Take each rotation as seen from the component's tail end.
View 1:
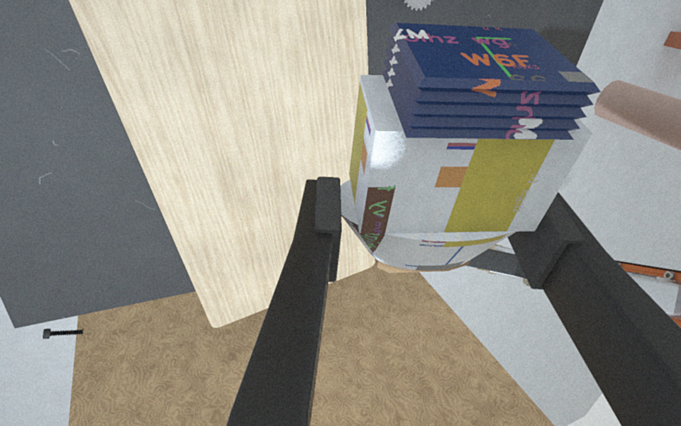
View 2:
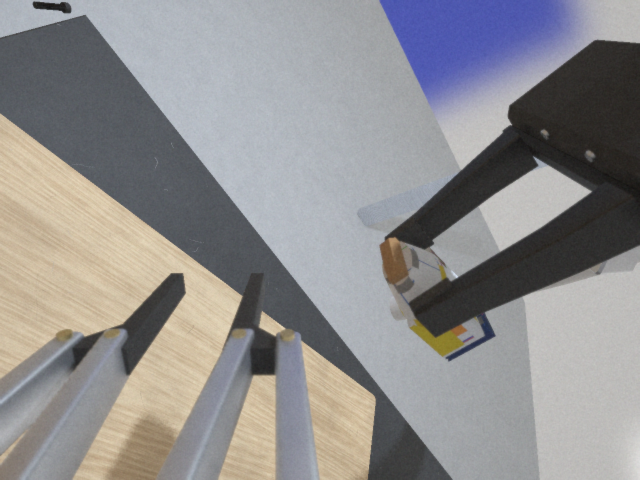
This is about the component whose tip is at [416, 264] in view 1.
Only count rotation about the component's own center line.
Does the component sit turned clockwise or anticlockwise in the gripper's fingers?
Anticlockwise
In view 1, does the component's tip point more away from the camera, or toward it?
Away
